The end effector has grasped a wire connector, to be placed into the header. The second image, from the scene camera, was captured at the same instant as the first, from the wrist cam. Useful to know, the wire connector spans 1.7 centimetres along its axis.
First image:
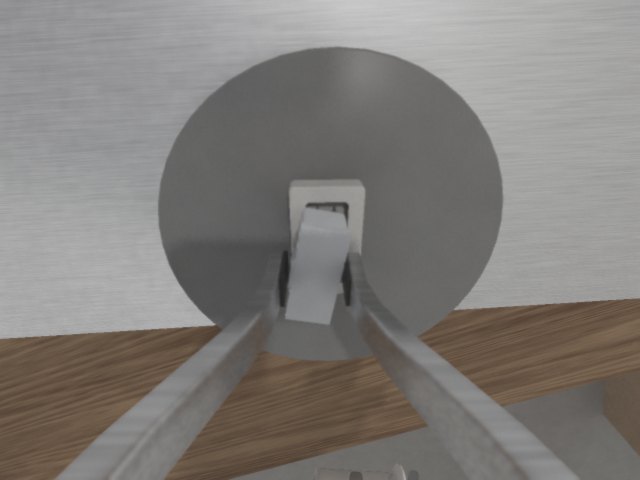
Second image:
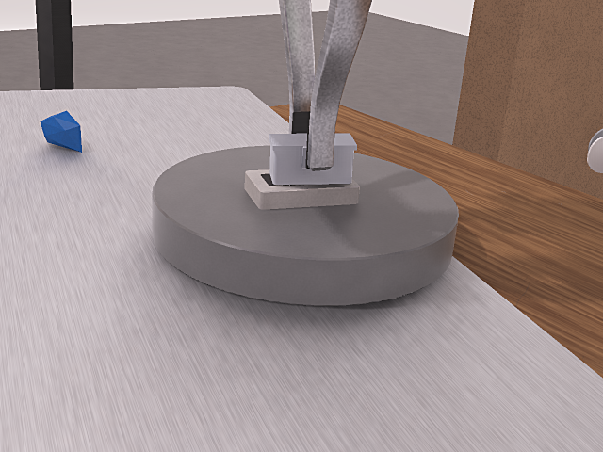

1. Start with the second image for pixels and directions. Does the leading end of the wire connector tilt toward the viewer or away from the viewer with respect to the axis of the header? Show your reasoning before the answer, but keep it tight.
If it were straight, the wire connector would be seen about 70° from end-on
It's seen about 68° from end-on
Its rear end leans 70 - 68 = 2° toward the viewer, so its leading end points away from the viewer
Answer: away

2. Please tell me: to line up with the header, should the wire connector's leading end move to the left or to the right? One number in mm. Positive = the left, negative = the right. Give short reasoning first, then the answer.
Leading end at (310, 178), header at (302, 178)
Gap along the axis ≈ 1.5 mm
Pushed straight in, it lands at (310, 181)
Its miss has a component of 8.0 px to the right
Scale that way ≈ 2.37 px/mm
Offset = 8.0 / 2.37 = 3.4 mm
Answer: +3.4

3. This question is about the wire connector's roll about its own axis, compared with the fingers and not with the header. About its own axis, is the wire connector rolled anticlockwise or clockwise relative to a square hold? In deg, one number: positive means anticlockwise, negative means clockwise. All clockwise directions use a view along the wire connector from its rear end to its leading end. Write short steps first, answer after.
Across its leading end, its midline runs from (271, 178) to (348, 177)
Square in the fingers, that would run from (272, 181) to (346, 175)
So it's rolled about 10° clockwise
Answer: -10

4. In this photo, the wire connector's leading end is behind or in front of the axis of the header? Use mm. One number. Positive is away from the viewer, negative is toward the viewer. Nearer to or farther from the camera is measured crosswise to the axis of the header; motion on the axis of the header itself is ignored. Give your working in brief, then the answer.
The second image: leading end at (310, 178), header at (302, 178)
The first image: leading end at (316, 252), header at (326, 245)
Let g be the gap along the axis, d the offset away from the second image's camera, and s the offset to the right in the second image
s ≈ 3.4 mm
In the second image it looks 0.4 mm out along the axis: 0.94 g + 0.34 d = 0.4
In the first image it looks -4.1 mm across the axis (right is positive): 0.89 d - 0.46 s = -4.1
Solving: g = 1.5 mm, d = -2.8 mm
Answer: -2.8

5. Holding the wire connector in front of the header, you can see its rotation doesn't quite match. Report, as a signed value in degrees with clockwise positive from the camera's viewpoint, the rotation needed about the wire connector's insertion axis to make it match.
-10 degrees

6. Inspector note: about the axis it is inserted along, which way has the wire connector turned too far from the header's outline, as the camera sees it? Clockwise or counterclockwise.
clockwise
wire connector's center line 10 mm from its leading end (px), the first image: (316, 267)
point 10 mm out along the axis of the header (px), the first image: (328, 260)
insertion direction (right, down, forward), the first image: [-0.04, -0.47, 0.88]
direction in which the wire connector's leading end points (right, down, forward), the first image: [-0.02, -0.44, 0.90]
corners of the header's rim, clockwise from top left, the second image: (259, 174), (332, 170), (345, 182), (269, 186)
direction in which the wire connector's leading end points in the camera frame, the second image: [-0.05, 0.90, 0.43]
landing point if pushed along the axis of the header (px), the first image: (316, 250)
